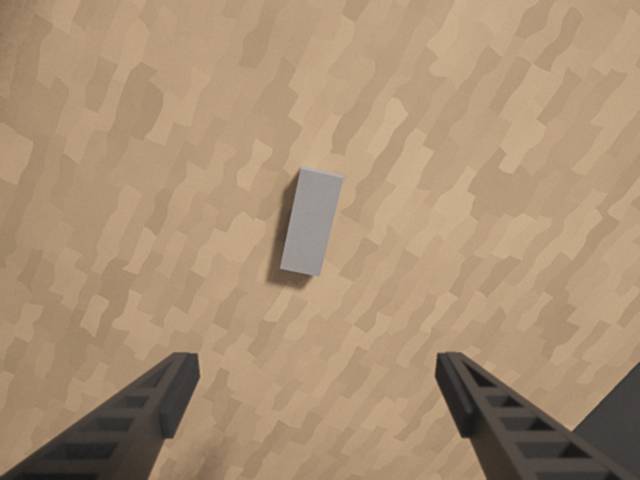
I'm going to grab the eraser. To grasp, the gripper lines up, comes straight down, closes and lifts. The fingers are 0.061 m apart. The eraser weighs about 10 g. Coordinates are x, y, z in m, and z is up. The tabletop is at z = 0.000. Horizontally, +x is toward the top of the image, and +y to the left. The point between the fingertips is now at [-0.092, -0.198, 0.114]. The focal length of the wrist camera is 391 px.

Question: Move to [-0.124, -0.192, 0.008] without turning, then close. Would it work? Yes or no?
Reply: No

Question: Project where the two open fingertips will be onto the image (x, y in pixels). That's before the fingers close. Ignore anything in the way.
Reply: [251, 293] and [364, 293]

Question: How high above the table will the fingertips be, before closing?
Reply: 0.008 m
